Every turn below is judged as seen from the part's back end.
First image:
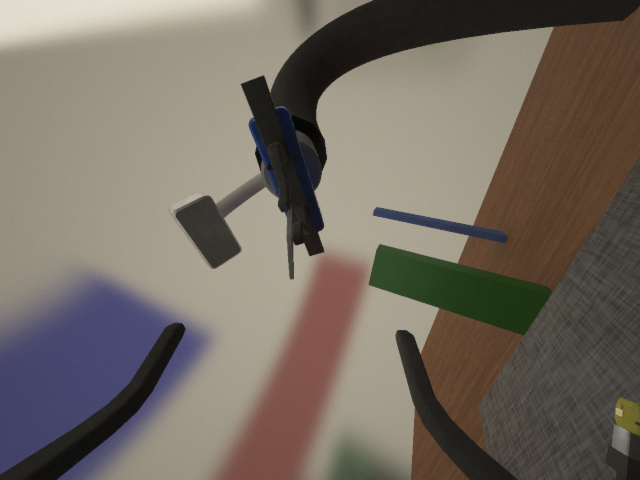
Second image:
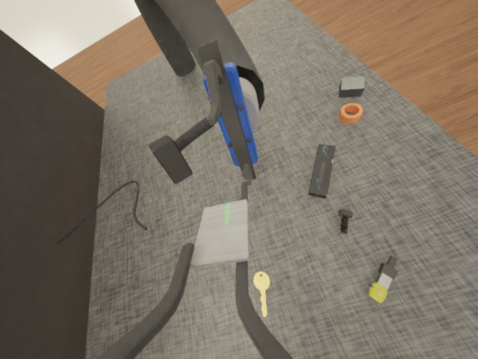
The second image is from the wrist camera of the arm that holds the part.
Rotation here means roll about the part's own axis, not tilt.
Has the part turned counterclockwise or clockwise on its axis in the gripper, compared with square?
counterclockwise
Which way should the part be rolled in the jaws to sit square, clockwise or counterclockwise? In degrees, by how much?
clockwise, 17 deg
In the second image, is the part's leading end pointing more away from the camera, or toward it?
away
